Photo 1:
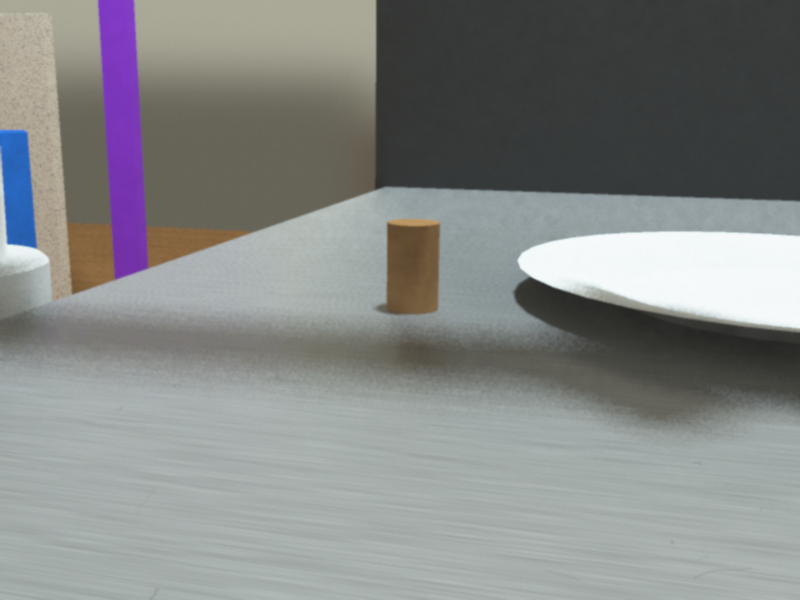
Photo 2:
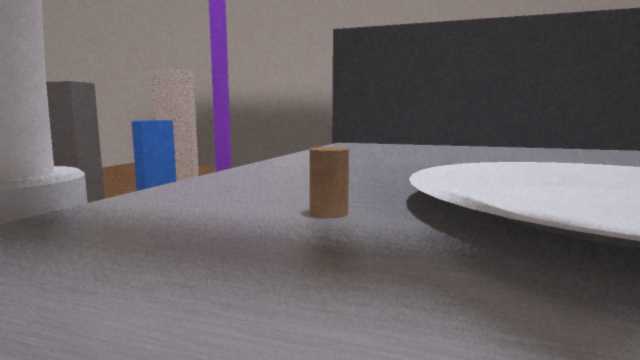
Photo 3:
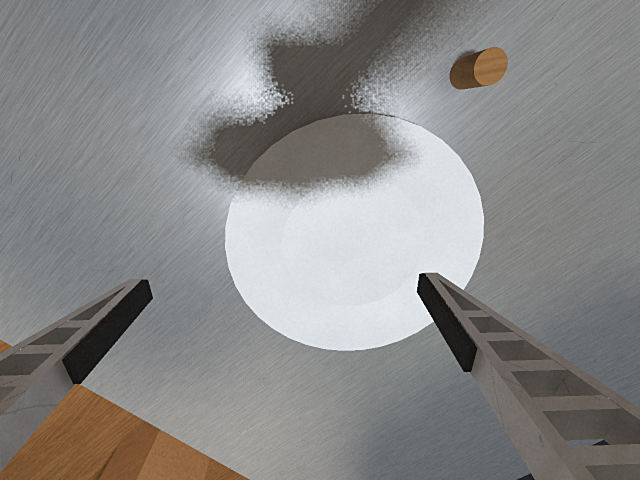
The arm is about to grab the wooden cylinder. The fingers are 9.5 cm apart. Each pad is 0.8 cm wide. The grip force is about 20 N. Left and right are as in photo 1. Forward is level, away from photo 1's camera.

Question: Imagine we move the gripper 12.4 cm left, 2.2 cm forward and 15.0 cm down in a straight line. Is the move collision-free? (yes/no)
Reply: no
